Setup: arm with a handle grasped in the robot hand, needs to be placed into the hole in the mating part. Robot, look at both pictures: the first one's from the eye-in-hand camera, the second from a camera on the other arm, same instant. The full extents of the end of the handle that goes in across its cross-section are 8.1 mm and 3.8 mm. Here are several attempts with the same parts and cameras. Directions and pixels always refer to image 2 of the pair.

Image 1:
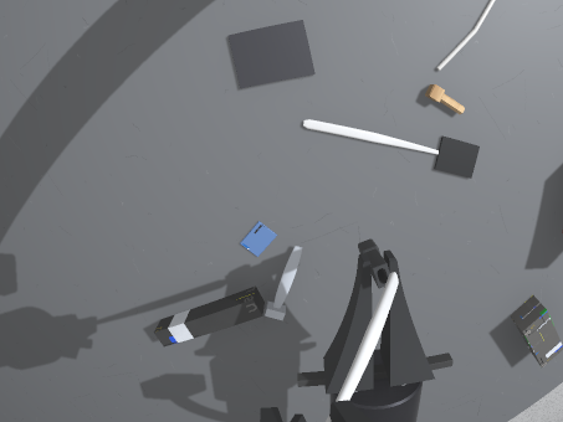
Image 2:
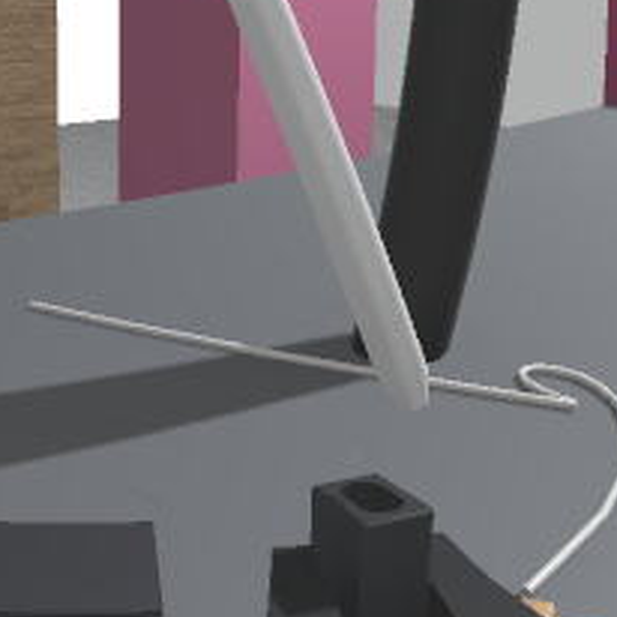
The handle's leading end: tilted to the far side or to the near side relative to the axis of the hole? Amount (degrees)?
Far side, 12 degrees

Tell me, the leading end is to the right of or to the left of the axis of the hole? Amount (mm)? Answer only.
Right, 4 mm

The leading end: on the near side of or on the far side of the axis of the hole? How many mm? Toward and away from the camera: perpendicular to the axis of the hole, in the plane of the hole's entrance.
Far side, 4 mm

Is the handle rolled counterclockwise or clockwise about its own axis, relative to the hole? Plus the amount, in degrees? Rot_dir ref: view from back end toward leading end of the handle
Counterclockwise, 3 degrees

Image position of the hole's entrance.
(371, 496)

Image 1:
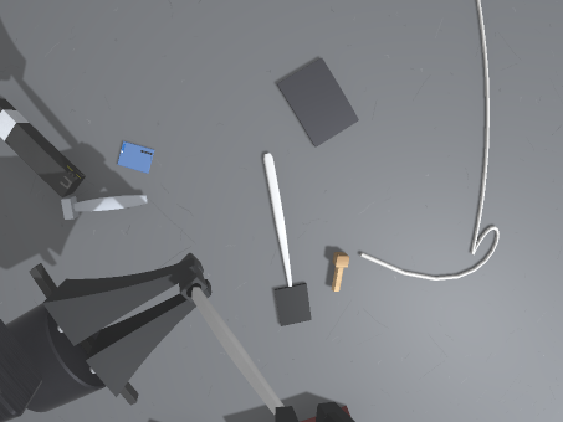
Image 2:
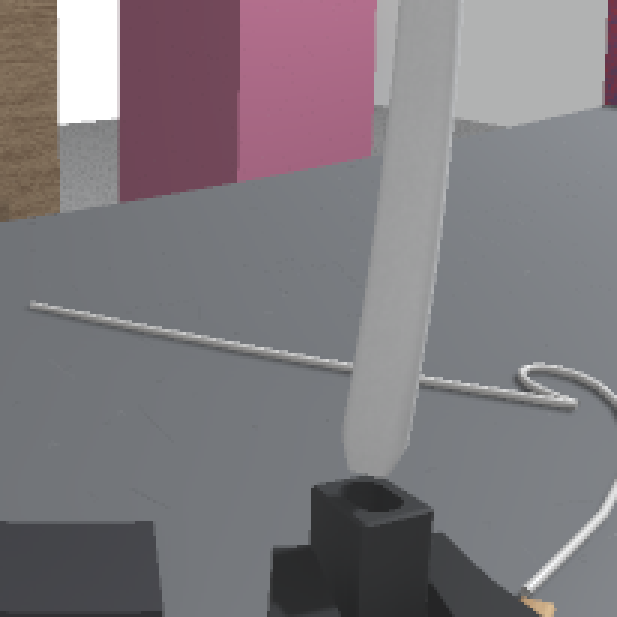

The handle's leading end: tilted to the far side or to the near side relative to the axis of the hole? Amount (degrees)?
Near side, 9 degrees

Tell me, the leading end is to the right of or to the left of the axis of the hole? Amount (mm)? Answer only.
0 mm

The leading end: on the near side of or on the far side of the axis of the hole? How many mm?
0 mm

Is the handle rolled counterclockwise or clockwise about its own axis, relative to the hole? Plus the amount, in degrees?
Counterclockwise, 33 degrees

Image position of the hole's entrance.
(371, 496)

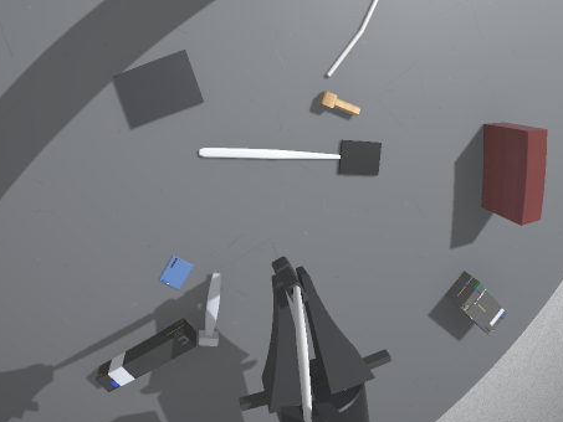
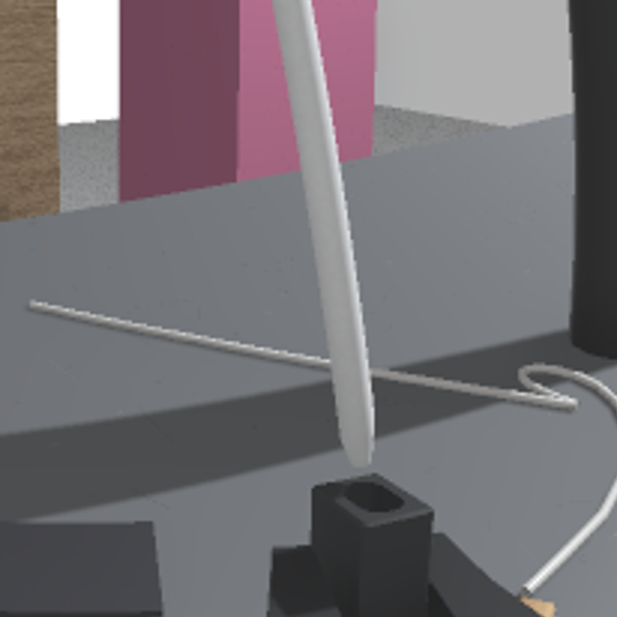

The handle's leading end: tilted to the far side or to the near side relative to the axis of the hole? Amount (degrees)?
Far side, 4 degrees

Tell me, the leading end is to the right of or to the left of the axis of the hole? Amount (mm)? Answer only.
Left, 1 mm

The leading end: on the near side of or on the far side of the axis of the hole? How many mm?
Far side, 4 mm

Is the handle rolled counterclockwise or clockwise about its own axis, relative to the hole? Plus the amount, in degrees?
Clockwise, 31 degrees

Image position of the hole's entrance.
(371, 496)
